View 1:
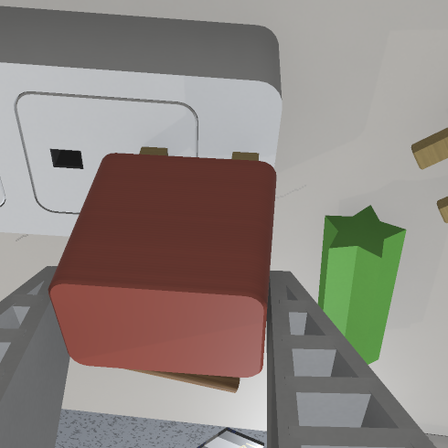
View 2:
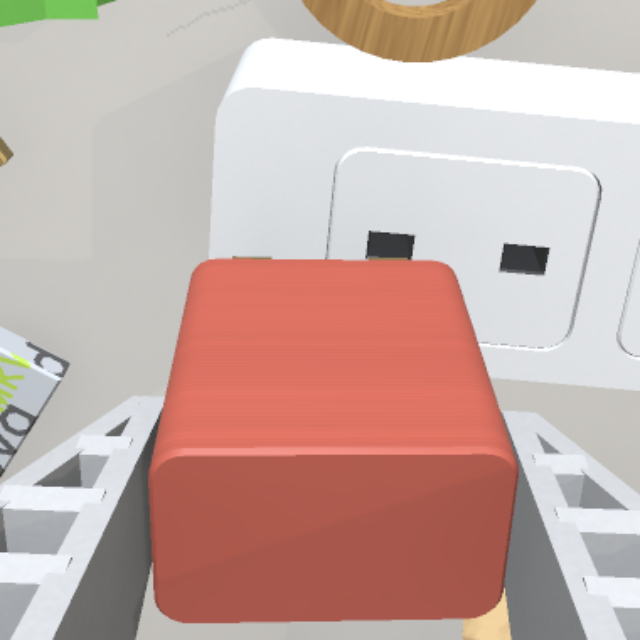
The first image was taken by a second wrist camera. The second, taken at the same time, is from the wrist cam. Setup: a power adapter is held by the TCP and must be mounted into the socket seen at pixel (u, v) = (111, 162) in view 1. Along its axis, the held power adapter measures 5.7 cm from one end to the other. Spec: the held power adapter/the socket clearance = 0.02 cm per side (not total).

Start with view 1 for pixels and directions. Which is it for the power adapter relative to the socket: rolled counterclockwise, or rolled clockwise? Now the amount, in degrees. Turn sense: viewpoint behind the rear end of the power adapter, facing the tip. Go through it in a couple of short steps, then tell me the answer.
Across its tip, its midline runs from [142, 152] to [258, 159]
Matched to the socket, that would run from [142, 149] to [258, 162]
So it's rolled about 3° counterclockwise
Answer: Counterclockwise, 3 deg
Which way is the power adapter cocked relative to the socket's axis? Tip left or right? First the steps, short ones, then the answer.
Tip at [200, 155]
50 mm back along its center line: [166, 304]
If it were straight, that would be at [184, 306]
The difference has a component of 17.3 px left
At about 5.35 px/mm, that's 17.3 / 5.35 = 3.2 mm
Its rear end leans asin(3.2 / 50) = 4° that way, so its tip points right
Answer: Right
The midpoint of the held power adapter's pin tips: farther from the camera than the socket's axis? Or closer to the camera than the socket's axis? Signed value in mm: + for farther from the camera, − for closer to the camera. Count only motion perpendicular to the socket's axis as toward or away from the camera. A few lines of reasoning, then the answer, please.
View 1: tip at [200, 155], socket at [111, 162]
View 2: tip at [320, 266], socket at [457, 253]
Let g be the gap along the axis, d the offset away from view 1's camera, and s the offset to the right in view 1
s ≈ 20.7 mm
In view 1 it looks -8.1 mm out along the axis: 0.58 g + 0.81 d - 0.09 s = -8.1
In view 2 it looks -2.2 mm out along the axis: 0.48 g - 0.76 d - 0.44 s = -2.2
Solving: g = 1.0 mm, d = -8.4 mm
Answer: -8.4
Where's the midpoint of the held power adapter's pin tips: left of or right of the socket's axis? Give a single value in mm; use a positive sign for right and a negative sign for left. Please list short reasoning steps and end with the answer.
Tip at [200, 155], socket at [111, 162]
Gap along the axis ≈ 1.1 mm
Pushed straight in, it lands at [200, 153]
Its miss has a component of 86.0 px right
Scale that way ≈ 4.14 px/mm
Offset = 86.0 / 4.14 = 20.8 mm
Answer: +20.8
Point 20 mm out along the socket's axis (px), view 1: [97, 212]
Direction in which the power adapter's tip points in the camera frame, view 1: [0.09, -0.75, 0.66]
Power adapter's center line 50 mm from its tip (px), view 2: [331, 490]
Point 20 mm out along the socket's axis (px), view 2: [471, 321]
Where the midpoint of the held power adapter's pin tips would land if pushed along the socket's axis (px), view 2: [320, 263]
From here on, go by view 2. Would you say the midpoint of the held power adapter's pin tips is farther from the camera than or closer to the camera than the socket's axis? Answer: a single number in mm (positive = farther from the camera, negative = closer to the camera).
+0.4
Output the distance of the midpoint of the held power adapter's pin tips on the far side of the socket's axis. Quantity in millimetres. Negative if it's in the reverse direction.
+0.4
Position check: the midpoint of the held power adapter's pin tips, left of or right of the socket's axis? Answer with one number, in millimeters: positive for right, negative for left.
-22.4
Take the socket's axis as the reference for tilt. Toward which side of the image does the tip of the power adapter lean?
Left
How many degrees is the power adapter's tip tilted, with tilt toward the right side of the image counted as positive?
-4°
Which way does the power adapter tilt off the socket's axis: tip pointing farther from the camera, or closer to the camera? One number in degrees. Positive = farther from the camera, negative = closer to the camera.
-1
